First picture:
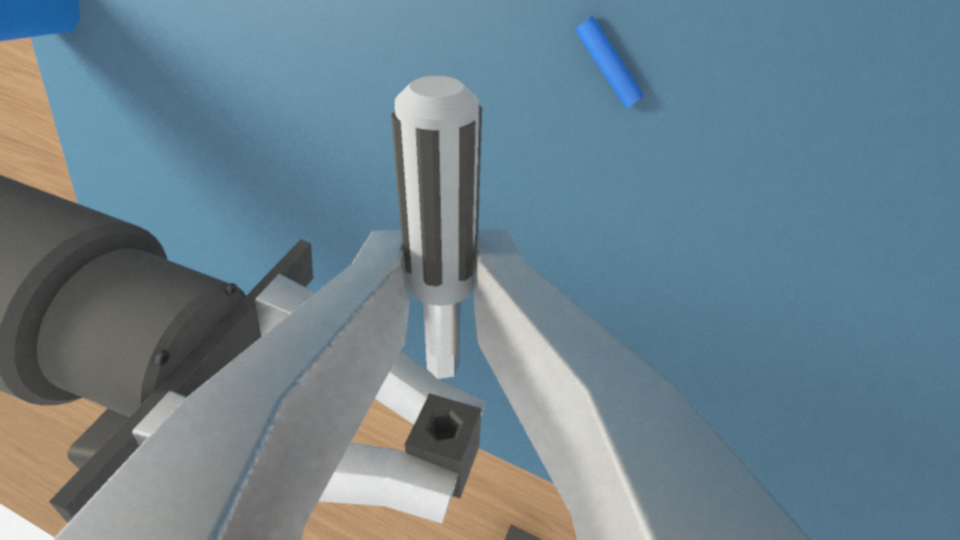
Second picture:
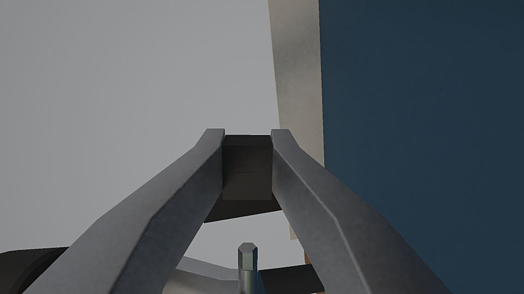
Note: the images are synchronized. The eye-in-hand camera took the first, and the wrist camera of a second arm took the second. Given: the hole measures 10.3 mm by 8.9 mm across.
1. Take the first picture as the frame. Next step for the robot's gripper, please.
It's lined up and straight, so slide it straight in.
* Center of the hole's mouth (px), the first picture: (444, 425)
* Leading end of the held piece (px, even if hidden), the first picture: (443, 367)
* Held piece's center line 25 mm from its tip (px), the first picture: (442, 306)
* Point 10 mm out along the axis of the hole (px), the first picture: (443, 407)
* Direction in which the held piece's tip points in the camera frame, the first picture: [-0.03, 0.76, 0.65]
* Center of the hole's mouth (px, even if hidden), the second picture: (247, 190)
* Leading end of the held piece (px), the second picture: (247, 246)
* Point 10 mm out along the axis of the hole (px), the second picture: (247, 210)
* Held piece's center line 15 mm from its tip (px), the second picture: (247, 273)
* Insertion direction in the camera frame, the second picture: [0.02, -0.96, -0.27]
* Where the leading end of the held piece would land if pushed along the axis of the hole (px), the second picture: (248, 190)
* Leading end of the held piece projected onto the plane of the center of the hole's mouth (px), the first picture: (444, 425)

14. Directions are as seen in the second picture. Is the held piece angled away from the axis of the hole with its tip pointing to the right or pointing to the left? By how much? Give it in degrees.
0°
